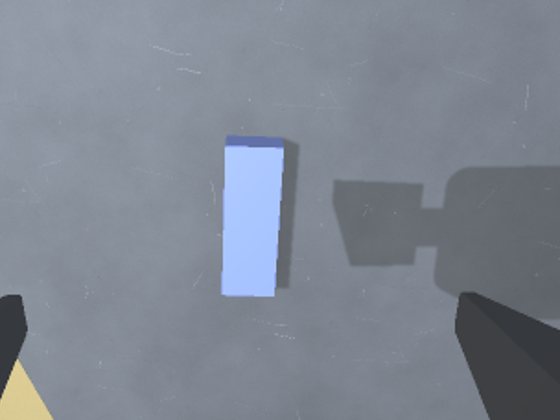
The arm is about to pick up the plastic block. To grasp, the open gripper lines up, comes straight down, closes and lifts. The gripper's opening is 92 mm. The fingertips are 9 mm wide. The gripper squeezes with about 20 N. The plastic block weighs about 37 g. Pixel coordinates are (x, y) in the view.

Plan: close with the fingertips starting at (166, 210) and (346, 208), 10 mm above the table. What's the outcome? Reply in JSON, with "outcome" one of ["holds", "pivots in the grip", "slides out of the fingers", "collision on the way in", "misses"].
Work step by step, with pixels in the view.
Way in: clear.
The fingers overlap it by 8 mm from their tips.
Width at the pads: 27 mm
Once gripped, the pads press on it head-on.
Weight: about 37 g
Center of mass: (251, 218), 5 mm horizontally from the middle of where it's gripped
The pads can hold that.
Answer: {"outcome": "holds"}
